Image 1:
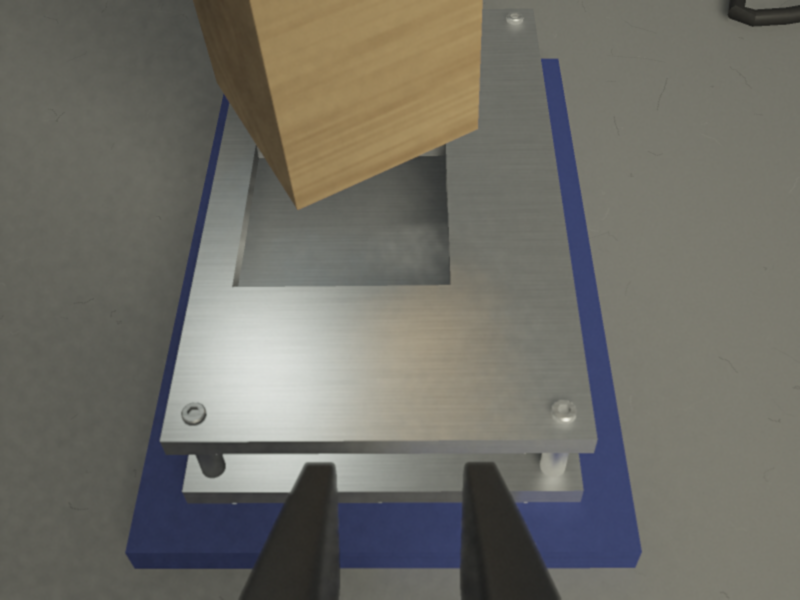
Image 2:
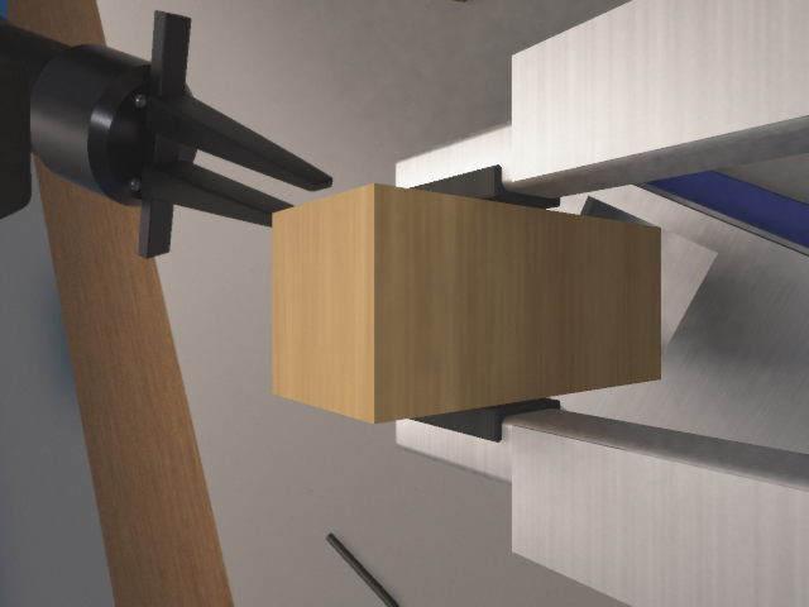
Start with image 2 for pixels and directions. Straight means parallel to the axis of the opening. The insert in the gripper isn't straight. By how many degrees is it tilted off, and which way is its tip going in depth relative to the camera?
5°, tip toward the camera
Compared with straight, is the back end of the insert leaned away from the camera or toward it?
Away from the camera
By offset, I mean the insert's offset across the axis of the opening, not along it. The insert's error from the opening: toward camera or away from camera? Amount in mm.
Toward camera, 4.6 mm.
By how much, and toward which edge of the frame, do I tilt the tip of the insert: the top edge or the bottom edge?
5° toward the top edge
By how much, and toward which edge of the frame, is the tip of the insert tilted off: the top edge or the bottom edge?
5° toward the bottom edge
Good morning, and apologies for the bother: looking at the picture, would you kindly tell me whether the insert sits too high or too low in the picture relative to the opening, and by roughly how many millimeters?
Too low, by 4.3 mm
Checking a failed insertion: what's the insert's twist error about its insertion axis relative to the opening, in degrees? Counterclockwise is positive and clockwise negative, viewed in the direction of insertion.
29°
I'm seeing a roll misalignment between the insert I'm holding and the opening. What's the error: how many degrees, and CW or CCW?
29° CCW
